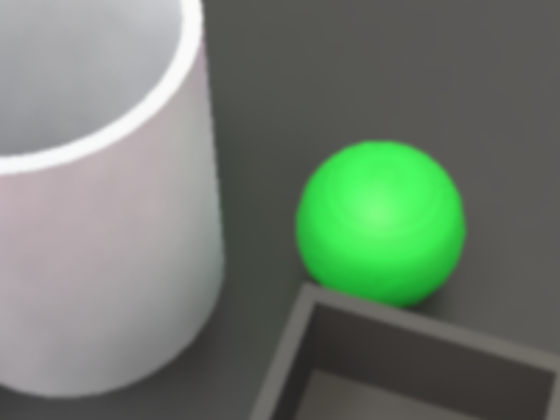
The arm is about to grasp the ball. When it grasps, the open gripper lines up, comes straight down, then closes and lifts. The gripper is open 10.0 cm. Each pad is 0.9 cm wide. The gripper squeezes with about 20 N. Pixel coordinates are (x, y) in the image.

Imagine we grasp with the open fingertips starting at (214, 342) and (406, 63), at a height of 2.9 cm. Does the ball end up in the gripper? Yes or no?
No
